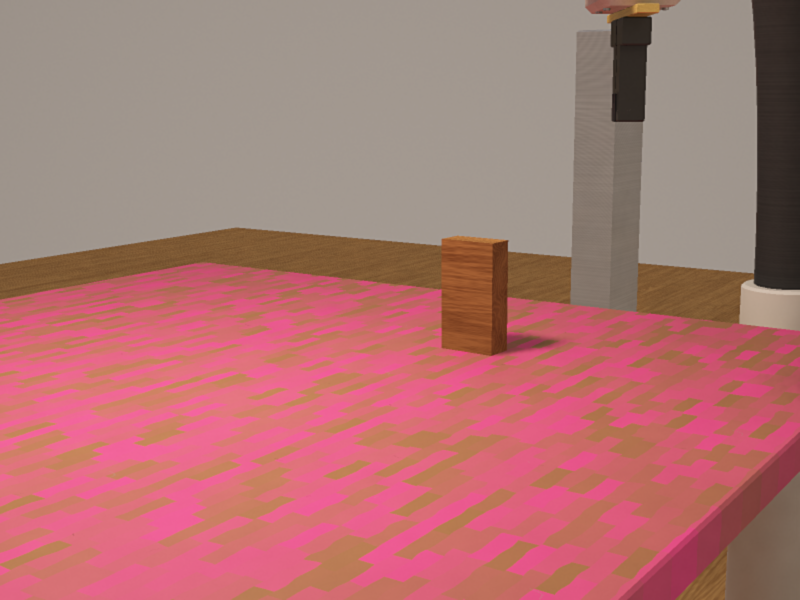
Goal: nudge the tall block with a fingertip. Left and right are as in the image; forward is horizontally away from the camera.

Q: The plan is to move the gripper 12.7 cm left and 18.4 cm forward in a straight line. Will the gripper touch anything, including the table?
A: No
